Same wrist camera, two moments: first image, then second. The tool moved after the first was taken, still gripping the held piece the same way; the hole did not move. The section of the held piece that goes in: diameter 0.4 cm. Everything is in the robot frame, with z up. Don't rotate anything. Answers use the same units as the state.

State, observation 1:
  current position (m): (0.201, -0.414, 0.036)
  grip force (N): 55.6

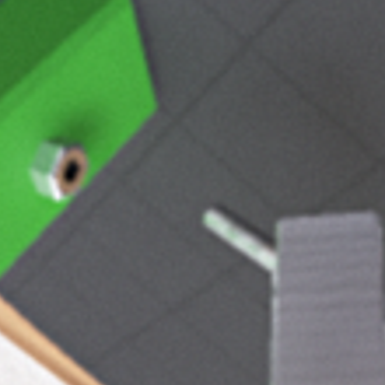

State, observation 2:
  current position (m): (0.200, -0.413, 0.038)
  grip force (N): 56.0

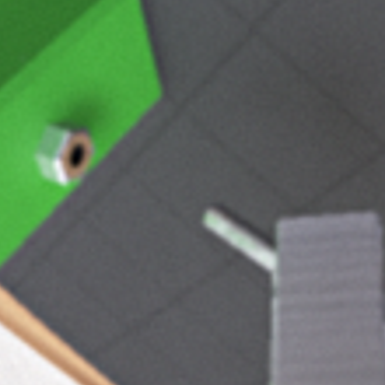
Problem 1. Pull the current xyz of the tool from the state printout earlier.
(0.200, -0.413, 0.038)
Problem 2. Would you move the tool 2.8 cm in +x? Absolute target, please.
(0.228, -0.413, 0.038)
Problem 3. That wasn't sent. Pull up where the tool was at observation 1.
(0.201, -0.414, 0.036)
